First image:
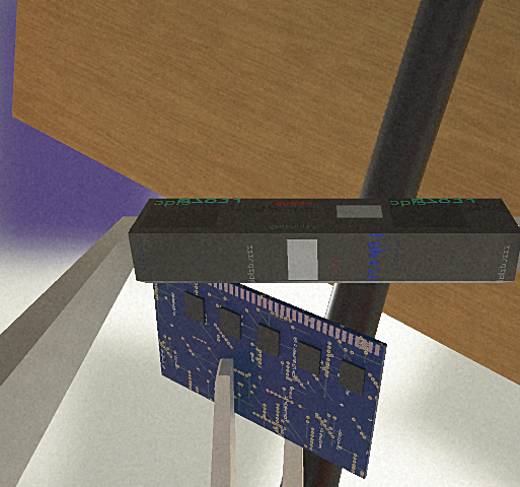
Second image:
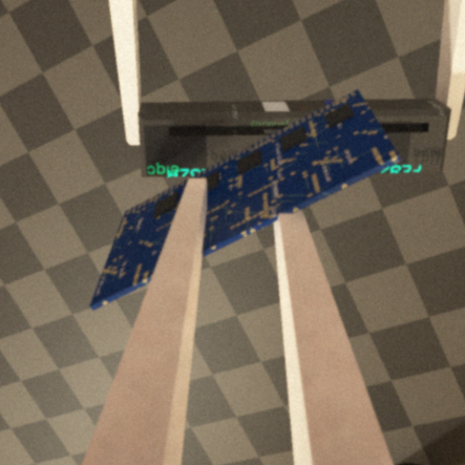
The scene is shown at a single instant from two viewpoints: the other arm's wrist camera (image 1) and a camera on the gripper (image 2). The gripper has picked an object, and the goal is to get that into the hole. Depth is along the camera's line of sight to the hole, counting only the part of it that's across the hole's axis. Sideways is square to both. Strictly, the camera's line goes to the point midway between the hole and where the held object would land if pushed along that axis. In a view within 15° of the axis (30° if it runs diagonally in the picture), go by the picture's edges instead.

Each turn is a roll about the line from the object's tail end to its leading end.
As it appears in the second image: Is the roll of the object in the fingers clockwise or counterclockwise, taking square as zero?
Counterclockwise
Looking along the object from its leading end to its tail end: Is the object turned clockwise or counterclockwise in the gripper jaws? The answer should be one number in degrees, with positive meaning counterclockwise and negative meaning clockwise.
-30
